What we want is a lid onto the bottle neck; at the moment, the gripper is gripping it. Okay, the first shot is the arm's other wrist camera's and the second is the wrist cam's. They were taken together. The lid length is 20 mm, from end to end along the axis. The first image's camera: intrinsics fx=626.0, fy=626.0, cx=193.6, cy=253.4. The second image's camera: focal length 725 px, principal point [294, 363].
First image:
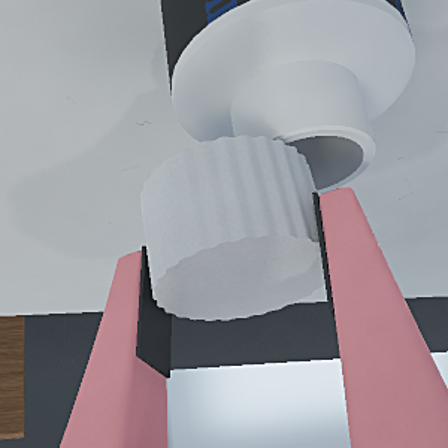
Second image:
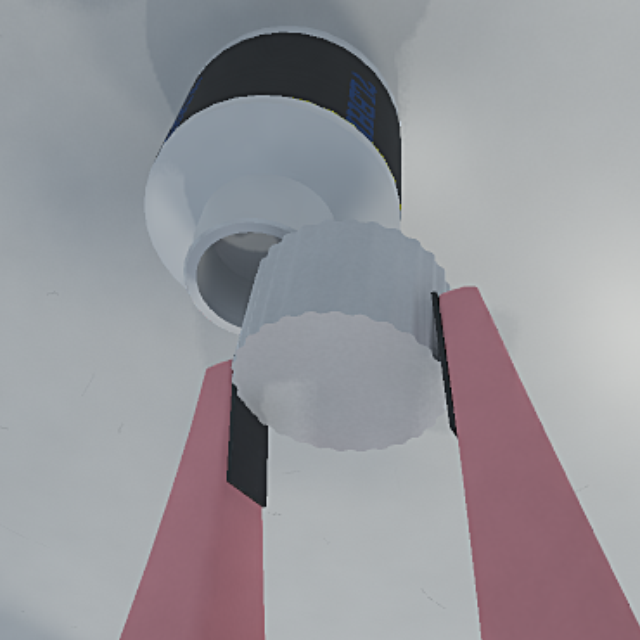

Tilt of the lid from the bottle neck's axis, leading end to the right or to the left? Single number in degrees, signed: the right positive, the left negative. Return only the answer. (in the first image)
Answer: -3.4
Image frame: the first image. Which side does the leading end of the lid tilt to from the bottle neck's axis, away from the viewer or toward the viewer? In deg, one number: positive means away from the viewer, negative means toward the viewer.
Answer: +4.9
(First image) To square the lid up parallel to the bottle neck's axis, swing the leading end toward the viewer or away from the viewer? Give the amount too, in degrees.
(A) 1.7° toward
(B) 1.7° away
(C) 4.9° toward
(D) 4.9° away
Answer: C
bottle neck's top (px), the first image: [307, 167]
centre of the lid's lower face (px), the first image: [225, 190]
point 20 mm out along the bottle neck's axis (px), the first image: [327, 263]
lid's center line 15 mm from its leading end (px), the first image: [239, 259]
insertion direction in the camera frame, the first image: [-0.11, -0.92, 0.39]
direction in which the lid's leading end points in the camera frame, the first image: [-0.15, -0.87, 0.47]
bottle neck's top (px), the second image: [257, 284]
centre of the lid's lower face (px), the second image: [351, 297]
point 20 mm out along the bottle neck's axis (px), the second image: [238, 364]
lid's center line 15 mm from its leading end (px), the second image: [341, 365]
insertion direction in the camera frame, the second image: [0.11, -0.69, 0.72]
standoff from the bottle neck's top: 3 mm
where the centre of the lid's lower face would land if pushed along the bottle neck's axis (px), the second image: [352, 286]
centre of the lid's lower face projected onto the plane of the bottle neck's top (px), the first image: [223, 177]
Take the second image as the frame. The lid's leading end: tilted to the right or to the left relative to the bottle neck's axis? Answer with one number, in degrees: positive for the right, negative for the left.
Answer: +1.8
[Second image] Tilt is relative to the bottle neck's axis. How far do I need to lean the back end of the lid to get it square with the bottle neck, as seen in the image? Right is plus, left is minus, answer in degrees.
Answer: 1.8°
